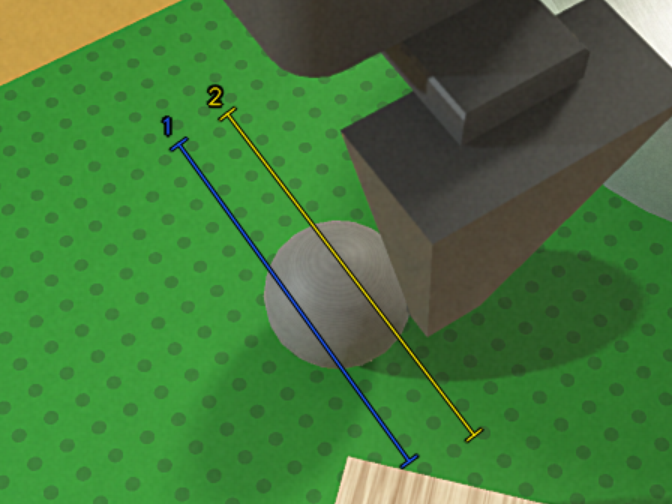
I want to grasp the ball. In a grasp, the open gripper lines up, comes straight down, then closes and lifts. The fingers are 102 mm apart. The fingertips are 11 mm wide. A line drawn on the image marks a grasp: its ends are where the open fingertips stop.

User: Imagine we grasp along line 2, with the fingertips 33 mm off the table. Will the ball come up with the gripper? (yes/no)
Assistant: no
